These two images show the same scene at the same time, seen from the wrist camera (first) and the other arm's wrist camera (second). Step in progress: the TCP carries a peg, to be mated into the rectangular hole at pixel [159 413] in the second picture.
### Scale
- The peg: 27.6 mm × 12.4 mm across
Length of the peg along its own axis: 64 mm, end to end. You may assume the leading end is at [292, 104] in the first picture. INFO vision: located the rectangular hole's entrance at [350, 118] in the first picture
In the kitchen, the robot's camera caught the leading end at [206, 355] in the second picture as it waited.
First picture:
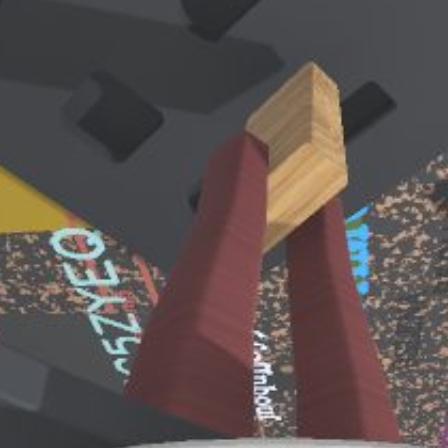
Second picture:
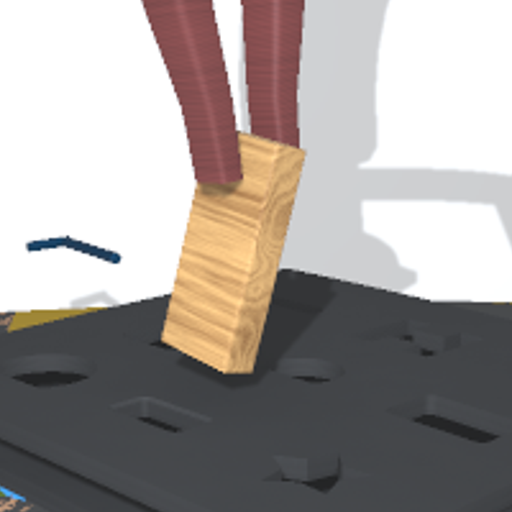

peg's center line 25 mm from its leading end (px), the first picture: [288, 134]
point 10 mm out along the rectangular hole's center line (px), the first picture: [353, 136]
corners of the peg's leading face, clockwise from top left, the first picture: [246, 120], [310, 59], [339, 88], [274, 147]
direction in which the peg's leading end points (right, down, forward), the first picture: [0.06, -0.45, 0.89]
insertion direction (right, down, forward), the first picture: [0.01, -0.66, 0.75]
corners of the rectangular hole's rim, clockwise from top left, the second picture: [108, 406], [144, 396], [211, 420], [175, 431]
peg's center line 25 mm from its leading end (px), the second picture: [226, 272]
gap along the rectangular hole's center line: 10.7 mm
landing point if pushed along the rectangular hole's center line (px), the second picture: [206, 391]
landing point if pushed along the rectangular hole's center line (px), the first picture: [291, 86]
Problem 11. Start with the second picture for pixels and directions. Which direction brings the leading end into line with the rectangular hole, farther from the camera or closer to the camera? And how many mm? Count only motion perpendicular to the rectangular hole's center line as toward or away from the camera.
18.7 mm closer
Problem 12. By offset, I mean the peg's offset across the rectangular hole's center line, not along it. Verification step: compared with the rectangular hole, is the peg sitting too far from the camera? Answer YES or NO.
YES
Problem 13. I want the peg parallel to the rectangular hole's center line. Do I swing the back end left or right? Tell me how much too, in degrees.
15 deg left
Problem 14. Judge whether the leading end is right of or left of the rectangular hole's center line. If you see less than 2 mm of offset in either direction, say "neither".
right
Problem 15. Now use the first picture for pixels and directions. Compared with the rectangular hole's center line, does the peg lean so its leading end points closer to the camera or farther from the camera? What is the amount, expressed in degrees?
15 deg farther
